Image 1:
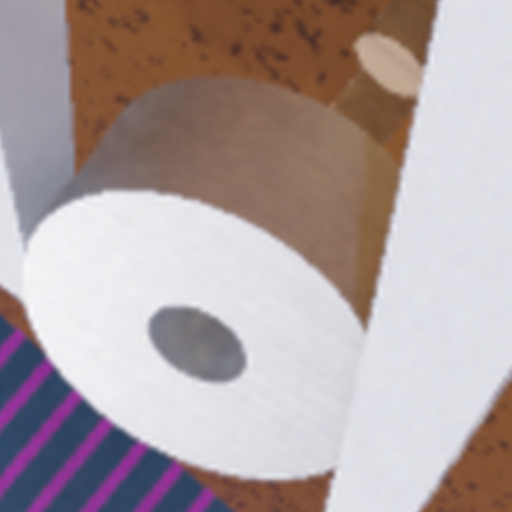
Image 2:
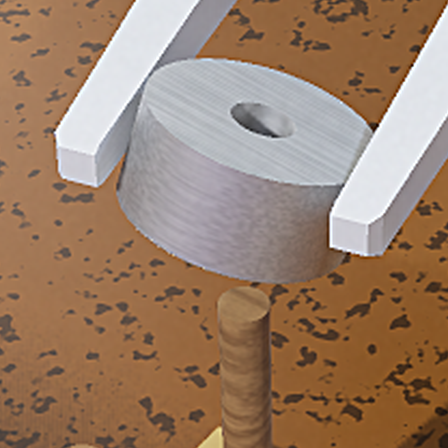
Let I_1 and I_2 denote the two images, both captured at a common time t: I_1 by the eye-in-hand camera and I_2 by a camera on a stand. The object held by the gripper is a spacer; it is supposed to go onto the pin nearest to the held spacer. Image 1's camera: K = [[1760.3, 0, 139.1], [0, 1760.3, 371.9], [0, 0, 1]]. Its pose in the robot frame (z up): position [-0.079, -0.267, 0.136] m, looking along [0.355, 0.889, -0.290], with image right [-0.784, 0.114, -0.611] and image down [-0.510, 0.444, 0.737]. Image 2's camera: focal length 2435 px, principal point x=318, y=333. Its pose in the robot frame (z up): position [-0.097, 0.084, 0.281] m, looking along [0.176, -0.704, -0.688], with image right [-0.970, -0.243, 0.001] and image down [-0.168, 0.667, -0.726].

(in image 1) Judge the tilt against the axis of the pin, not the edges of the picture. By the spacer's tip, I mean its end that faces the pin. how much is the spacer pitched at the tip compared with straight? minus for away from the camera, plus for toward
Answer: -19°
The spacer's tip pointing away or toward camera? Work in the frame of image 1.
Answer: away
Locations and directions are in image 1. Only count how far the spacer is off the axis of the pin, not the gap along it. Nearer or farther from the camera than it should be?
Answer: farther
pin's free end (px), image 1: x=391, y=65
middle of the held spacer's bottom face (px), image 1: x=266, y=225
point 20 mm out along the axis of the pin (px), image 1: x=250, y=235
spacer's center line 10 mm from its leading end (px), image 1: x=219, y=306
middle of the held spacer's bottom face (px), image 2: x=231, y=217
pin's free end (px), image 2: x=243, y=304
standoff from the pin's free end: 17 mm
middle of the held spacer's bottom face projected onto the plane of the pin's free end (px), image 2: x=234, y=316
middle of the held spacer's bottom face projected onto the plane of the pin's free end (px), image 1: x=385, y=81
